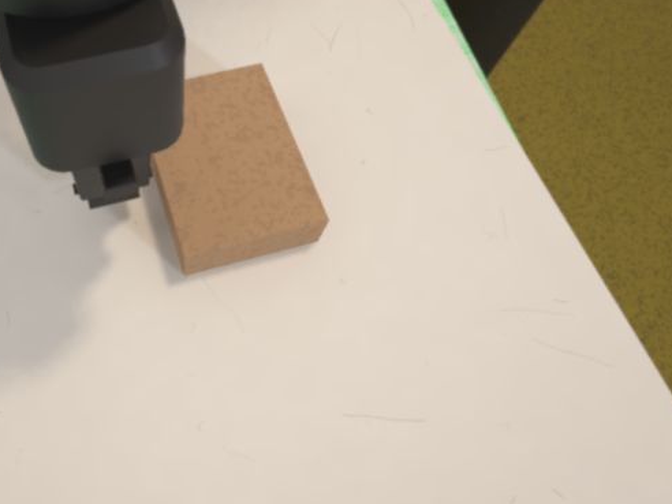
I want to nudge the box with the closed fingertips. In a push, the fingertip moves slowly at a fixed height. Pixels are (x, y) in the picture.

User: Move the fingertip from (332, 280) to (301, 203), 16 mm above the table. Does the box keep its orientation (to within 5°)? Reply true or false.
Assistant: false
